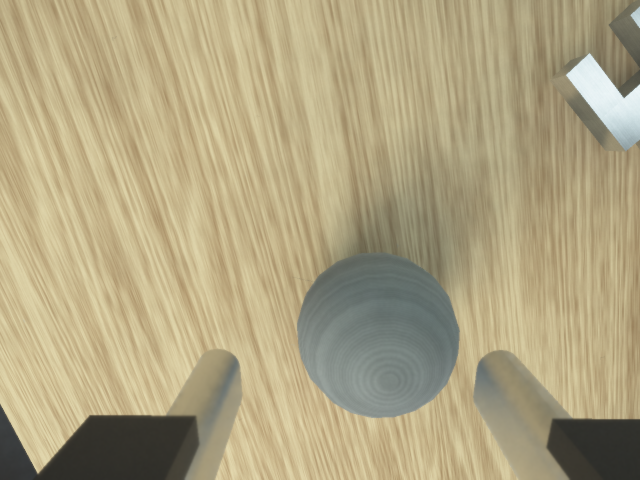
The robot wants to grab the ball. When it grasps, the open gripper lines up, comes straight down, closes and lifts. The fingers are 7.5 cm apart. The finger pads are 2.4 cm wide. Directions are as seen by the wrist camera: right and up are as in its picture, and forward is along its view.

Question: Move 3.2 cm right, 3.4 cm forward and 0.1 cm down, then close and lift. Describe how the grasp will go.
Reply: A finger hits the ball on the way in.

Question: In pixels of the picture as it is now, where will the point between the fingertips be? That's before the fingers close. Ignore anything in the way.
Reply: (424, 350)

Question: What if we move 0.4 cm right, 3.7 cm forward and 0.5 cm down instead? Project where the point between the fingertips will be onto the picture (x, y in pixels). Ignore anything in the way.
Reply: (357, 357)
